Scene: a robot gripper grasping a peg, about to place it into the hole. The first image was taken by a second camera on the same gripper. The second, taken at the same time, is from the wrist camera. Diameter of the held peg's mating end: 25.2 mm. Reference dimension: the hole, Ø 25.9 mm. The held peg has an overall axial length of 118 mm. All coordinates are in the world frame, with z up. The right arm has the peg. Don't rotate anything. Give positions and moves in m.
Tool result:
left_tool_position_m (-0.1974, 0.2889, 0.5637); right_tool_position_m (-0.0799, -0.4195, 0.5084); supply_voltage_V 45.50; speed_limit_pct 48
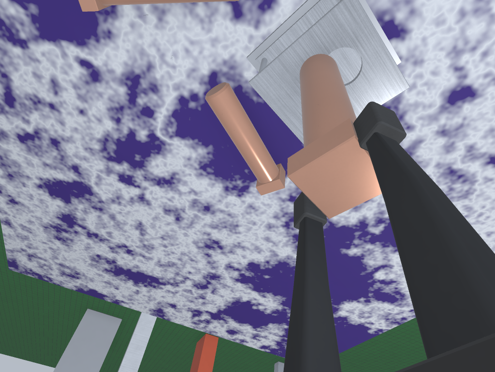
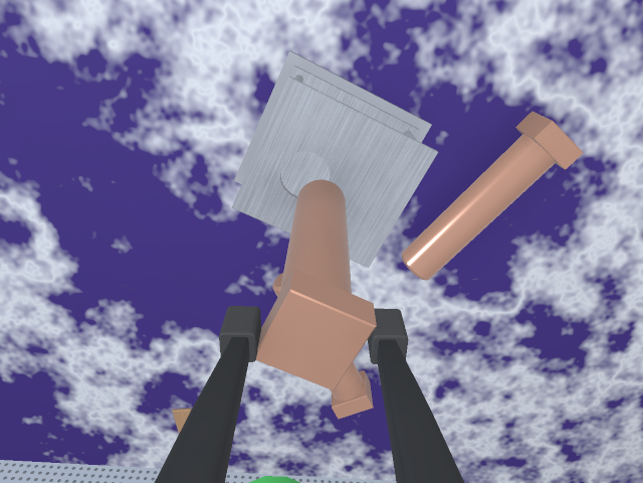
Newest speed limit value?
48%
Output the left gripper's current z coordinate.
0.5637
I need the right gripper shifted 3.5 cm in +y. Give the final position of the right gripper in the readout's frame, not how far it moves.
(-0.0799, -0.3845, 0.5084)
